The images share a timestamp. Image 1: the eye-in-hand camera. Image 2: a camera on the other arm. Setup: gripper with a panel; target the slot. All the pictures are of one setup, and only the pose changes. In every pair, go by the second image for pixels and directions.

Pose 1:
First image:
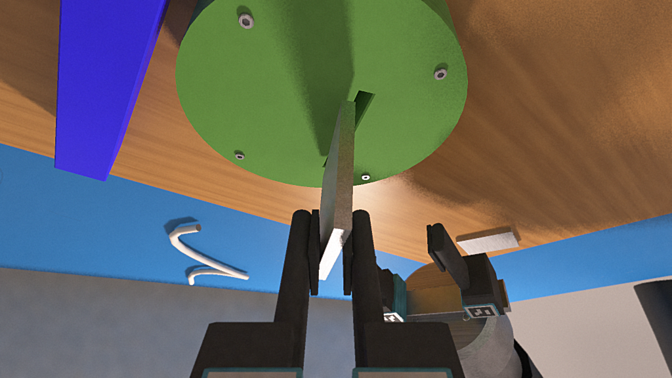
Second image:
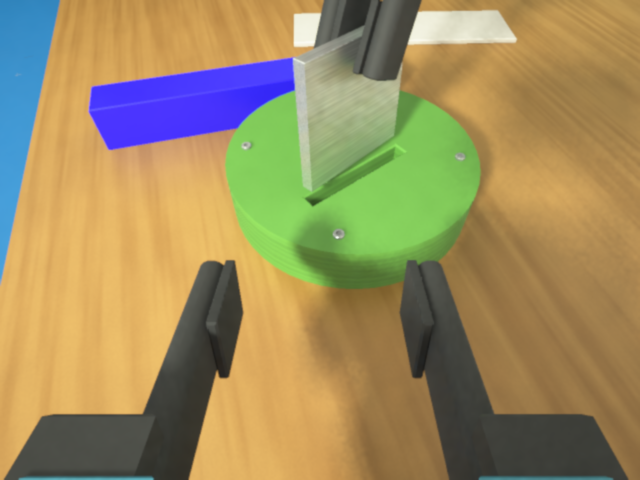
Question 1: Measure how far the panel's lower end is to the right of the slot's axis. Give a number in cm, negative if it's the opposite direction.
-0.27
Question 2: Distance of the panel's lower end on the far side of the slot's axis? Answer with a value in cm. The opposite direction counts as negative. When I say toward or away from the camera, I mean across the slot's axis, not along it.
0.19
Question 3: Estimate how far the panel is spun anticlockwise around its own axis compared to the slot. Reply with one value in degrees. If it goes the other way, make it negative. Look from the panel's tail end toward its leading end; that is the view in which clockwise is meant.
7
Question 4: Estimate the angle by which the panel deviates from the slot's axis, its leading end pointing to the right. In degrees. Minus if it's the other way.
2
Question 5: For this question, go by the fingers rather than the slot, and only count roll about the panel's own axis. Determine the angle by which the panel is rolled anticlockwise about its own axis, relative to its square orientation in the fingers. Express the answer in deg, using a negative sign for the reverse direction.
-10
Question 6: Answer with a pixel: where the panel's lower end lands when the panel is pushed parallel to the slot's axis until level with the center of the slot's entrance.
[350, 169]

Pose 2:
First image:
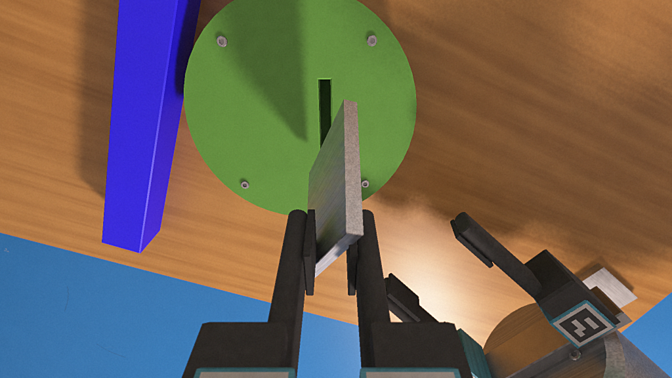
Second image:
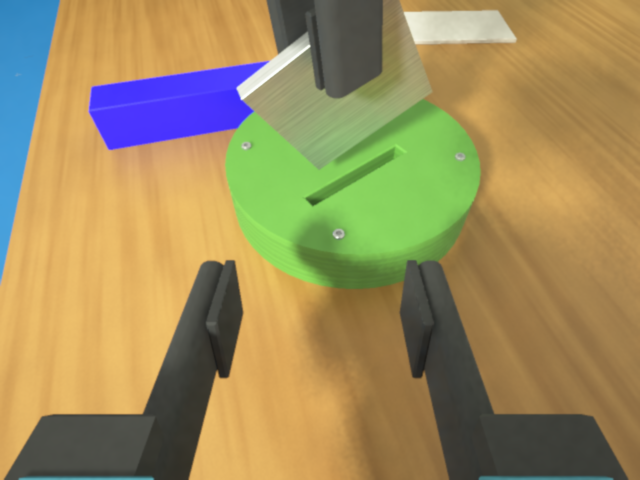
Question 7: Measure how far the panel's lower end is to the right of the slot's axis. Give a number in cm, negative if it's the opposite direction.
0.36
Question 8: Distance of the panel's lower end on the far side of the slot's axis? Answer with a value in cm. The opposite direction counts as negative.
0.08
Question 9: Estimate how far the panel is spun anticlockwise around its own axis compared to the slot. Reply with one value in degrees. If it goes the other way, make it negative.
-18
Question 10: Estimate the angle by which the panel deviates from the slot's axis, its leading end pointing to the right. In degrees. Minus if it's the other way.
23
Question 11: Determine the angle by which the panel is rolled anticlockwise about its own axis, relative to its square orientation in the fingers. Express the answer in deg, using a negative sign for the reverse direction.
-18
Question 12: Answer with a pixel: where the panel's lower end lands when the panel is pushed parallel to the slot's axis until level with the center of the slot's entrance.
[366, 172]
